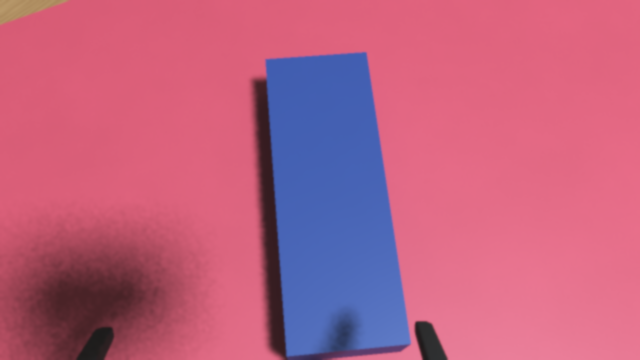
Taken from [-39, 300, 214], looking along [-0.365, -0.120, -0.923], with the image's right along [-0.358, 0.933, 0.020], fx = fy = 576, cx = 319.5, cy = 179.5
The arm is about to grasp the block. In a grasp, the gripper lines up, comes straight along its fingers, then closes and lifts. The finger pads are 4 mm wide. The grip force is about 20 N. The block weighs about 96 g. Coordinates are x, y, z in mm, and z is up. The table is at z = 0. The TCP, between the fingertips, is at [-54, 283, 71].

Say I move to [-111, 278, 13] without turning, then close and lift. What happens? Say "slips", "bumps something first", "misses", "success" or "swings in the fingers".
success

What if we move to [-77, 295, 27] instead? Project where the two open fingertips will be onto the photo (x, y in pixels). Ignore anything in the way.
[224, 296] and [448, 292]

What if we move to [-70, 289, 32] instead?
[193, 307] and [424, 303]

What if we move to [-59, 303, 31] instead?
[218, 358] and [457, 353]

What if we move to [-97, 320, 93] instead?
[320, 197] and [639, 193]

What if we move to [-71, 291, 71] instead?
[176, 278] and [465, 273]

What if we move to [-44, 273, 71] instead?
[56, 356] and [363, 350]
